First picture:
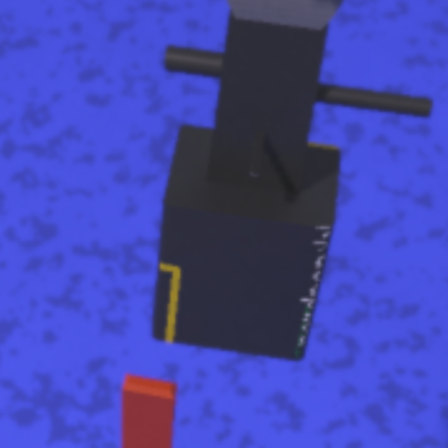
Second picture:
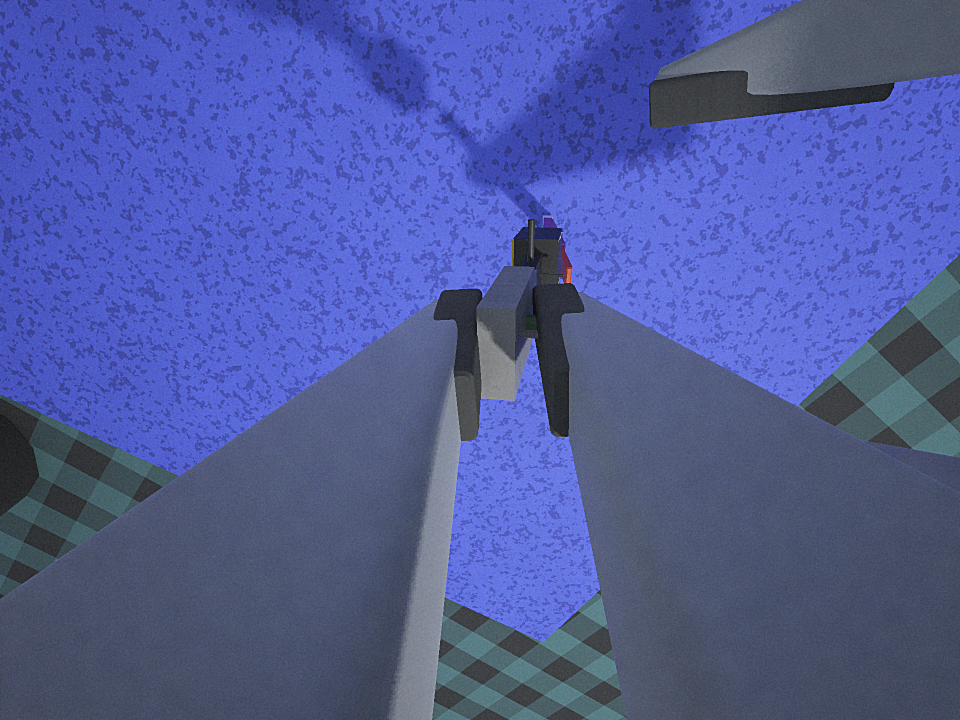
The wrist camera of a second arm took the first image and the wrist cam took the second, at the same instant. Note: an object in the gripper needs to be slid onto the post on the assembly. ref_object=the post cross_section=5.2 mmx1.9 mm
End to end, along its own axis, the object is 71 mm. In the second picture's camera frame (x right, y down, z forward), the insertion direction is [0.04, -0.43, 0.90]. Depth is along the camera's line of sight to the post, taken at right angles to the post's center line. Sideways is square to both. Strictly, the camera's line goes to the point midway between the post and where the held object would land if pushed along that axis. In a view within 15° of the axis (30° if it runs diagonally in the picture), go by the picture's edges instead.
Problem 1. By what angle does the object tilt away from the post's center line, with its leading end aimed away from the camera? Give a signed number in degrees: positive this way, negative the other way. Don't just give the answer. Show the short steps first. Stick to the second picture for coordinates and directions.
Leading end at [540, 254]
50 mm back along its center line: [515, 312]
If it were straight, that would be at [557, 315]
The difference has a component of 16.7 px toward the camera
At about 4.95 px/mm, that's 16.7 / 4.95 = 3.4 mm
Its rear end leans asin(3.4 / 50) = 4° that way, so its leading end points away from the camera
Answer: 4

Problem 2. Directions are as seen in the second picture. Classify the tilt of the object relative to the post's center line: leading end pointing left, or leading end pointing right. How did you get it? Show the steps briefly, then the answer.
Leading end at [540, 254]
50 mm back along its center line: [515, 312]
If it were straight, that would be at [557, 315]
The difference has a component of 38.1 px left
At about 5.28 px/mm, that's 38.1 / 5.28 = 7.2 mm
Its rear end leans asin(7.2 / 50) = 8° that way, so its leading end points right
Answer: right

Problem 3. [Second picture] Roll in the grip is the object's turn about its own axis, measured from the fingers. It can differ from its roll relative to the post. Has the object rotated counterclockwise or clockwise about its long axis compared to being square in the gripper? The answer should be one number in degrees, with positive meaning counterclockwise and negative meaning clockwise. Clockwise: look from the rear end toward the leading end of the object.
-3

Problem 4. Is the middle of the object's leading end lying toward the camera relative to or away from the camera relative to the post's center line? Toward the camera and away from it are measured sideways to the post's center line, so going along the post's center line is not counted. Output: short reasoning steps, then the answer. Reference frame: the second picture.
The second picture: leading end at [540, 254], post at [568, 276]
The first picture: leading end at [232, 311], post at [150, 383]
Let g be the gap along the axis, d the offset away from the second picture's camera, and s the offset to the right in the second picture
s ≈ -5.4 mm
In the second picture it looks -8.8 mm out along the axis: 0.29 g + 0.95 d + 0.06 s = -8.8
In the first picture it looks 7.5 mm out along the axis: 0.56 g - 0.21 d - 0.8 s = 7.5
Solving: g = 2.1 mm, d = -9.6 mm
Answer: toward

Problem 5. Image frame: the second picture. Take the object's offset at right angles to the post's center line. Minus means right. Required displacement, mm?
-5.4 mm

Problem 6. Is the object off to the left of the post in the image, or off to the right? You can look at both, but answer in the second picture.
It's off to the left.

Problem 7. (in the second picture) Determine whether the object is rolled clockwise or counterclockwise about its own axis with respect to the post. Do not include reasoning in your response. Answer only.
counterclockwise

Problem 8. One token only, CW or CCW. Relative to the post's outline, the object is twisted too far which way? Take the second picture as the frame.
CCW

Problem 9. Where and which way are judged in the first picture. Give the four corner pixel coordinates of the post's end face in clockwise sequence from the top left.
[130, 375], [172, 383], [170, 391], [128, 383]

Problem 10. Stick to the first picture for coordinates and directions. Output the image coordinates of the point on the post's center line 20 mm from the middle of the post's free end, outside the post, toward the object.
[157, 249]

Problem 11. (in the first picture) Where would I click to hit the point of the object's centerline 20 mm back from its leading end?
[259, 144]

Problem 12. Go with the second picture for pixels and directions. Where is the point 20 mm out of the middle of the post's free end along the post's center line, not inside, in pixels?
[577, 297]

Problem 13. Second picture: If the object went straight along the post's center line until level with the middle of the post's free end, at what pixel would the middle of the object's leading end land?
[540, 252]

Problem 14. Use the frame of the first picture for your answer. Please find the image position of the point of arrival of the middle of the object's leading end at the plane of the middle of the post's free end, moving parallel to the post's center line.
[231, 323]
